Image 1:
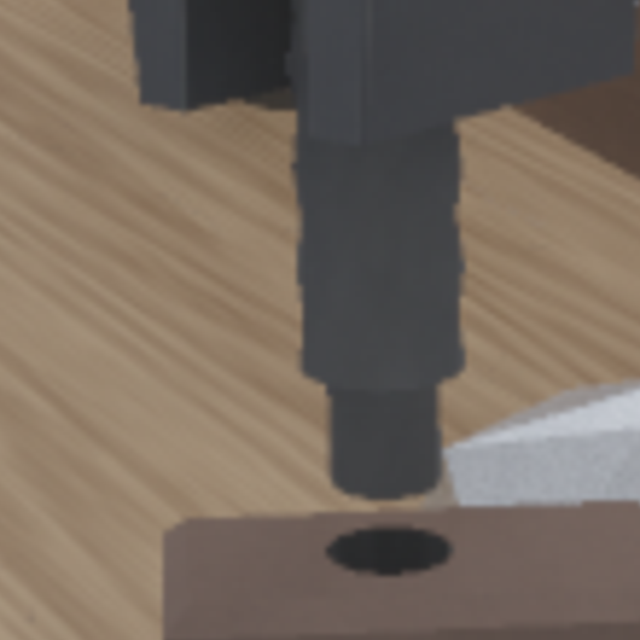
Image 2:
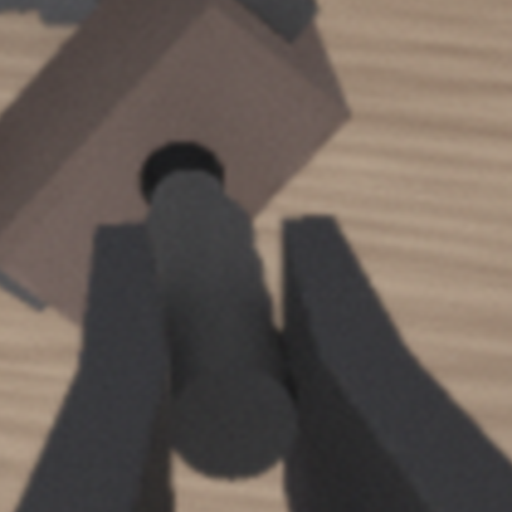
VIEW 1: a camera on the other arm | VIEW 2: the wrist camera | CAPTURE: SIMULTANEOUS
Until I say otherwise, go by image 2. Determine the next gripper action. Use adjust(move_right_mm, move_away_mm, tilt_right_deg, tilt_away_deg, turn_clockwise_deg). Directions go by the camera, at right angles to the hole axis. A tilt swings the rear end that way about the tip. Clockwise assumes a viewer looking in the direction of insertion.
adjust(-0.2, -0.1, 0, 0, 0)
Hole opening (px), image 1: [389, 550]
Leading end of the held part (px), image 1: [386, 481]
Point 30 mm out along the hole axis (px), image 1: [377, 52]
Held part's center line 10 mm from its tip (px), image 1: [381, 318]
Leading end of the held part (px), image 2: [188, 203]
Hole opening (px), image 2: [181, 180]
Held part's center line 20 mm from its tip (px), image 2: [212, 322]
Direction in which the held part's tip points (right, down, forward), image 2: [0.01, -0.27, 0.96]
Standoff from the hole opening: 4 mm
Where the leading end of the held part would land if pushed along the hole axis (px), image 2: [184, 181]
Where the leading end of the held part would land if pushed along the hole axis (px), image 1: [387, 548]
